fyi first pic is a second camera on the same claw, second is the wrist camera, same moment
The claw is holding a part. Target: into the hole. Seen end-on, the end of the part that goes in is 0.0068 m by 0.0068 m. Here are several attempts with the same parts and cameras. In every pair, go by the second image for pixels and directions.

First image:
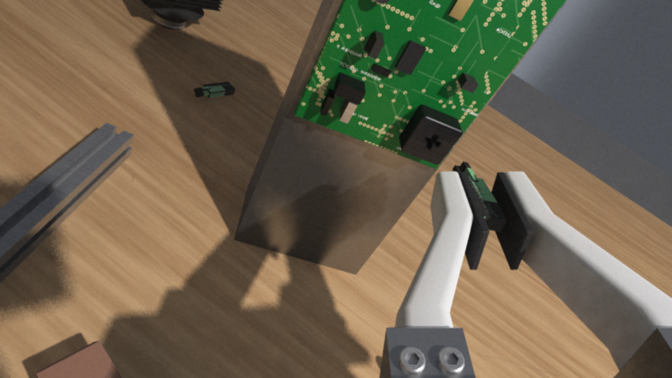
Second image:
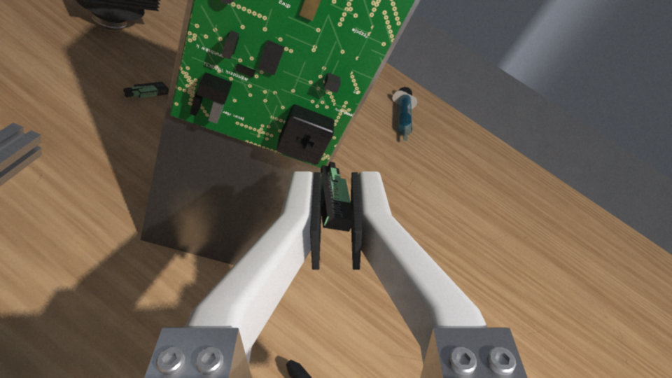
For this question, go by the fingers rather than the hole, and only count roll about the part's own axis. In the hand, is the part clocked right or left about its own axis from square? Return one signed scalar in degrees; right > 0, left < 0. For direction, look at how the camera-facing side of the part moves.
18

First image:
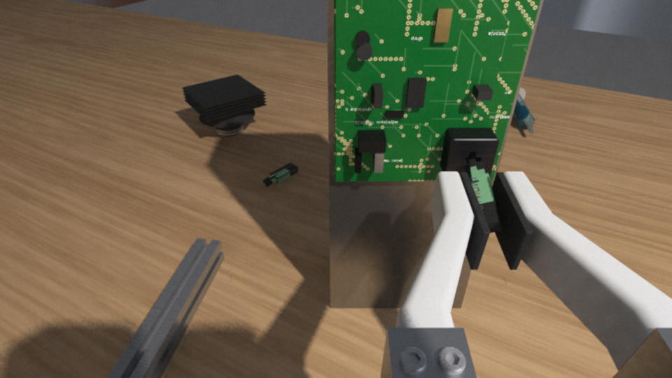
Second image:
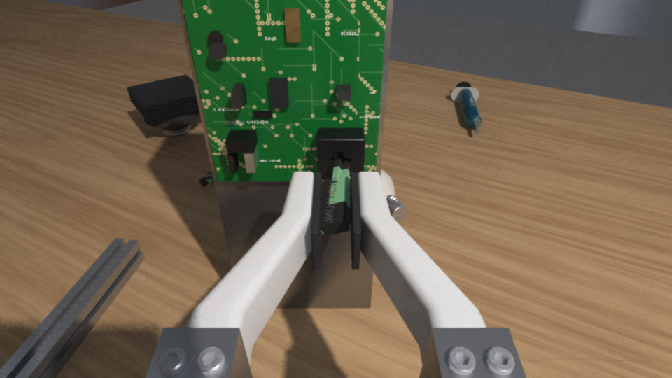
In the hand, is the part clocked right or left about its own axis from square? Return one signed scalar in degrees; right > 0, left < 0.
-26
